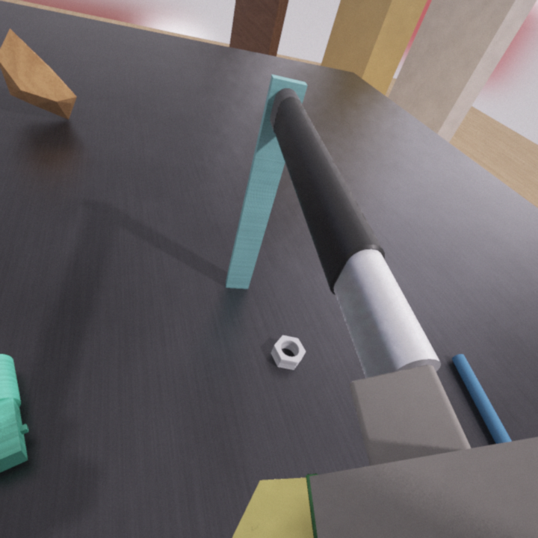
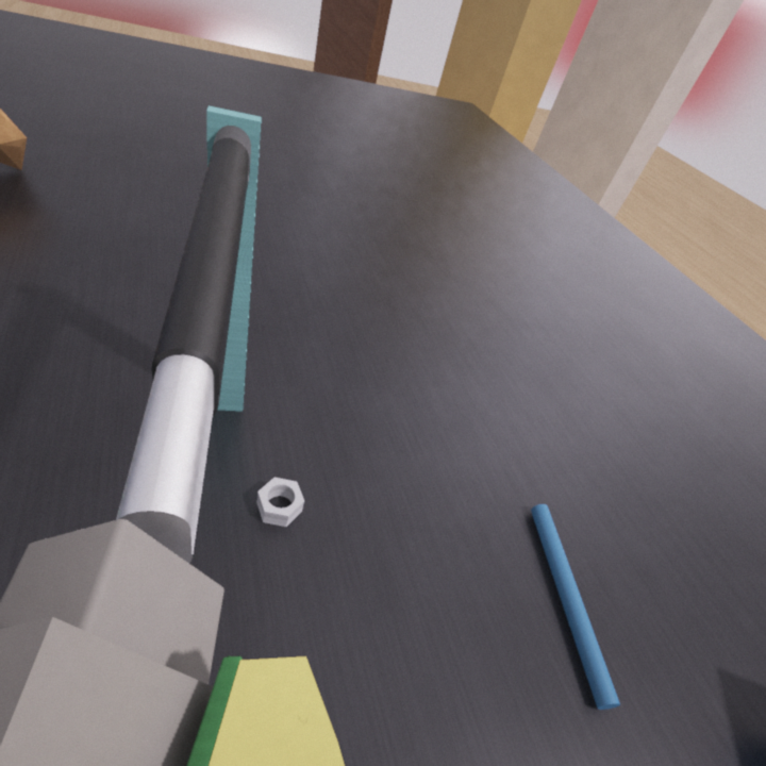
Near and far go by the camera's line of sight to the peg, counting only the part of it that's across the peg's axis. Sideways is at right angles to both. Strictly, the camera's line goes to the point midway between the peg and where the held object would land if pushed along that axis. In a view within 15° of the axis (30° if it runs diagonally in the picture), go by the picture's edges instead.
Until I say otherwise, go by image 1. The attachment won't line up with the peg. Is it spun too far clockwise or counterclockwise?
It's spun 32° too far counterclockwise.

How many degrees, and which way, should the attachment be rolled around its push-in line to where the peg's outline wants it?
32° clockwise.

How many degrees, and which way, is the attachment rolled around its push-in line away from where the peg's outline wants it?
32° counterclockwise.

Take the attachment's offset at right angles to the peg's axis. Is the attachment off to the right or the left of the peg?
It's off to the left.

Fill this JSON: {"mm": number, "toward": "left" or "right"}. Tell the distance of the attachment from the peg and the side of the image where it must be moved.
{"mm": 2.9, "toward": "right"}

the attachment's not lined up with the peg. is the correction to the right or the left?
to the right

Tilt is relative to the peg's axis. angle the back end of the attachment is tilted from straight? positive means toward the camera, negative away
+3°

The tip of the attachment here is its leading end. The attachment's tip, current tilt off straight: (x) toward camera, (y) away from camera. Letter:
y

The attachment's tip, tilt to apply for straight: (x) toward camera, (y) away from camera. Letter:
x

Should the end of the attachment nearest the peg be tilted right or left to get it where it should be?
left
